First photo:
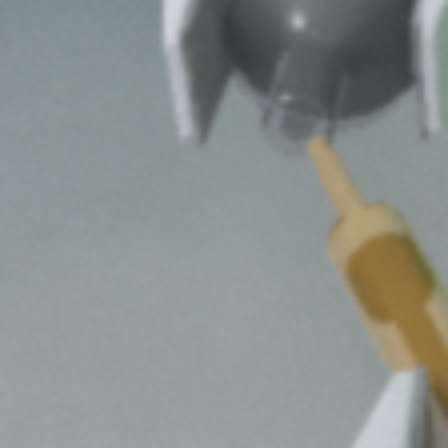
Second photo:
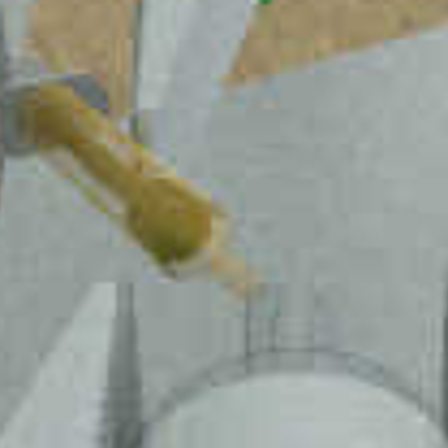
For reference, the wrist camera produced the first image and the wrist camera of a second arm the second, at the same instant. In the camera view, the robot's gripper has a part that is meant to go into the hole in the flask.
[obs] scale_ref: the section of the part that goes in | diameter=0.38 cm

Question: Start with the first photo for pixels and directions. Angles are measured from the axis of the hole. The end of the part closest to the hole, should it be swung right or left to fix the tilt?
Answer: It should be swung right.
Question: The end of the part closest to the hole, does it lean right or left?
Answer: It leans left.
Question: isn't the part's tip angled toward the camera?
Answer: yes
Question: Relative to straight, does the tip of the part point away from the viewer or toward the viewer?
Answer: toward
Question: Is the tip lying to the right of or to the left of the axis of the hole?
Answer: Right
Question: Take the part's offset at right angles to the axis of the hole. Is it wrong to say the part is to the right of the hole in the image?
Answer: No
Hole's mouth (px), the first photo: (297, 128)
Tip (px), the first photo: (318, 145)
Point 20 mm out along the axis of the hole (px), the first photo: (273, 213)
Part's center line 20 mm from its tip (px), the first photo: (373, 247)
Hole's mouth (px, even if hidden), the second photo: (290, 317)
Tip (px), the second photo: (257, 295)
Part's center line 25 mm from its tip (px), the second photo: (169, 221)
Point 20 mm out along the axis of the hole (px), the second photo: (287, 213)
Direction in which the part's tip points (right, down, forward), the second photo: [0.43, 0.22, -0.87]
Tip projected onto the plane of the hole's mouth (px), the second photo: (257, 319)
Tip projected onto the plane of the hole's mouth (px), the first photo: (323, 128)
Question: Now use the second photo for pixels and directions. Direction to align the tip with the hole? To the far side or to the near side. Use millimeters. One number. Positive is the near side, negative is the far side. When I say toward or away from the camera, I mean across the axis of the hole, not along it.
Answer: 0
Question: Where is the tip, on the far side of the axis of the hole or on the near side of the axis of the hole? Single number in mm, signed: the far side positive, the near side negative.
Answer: 0
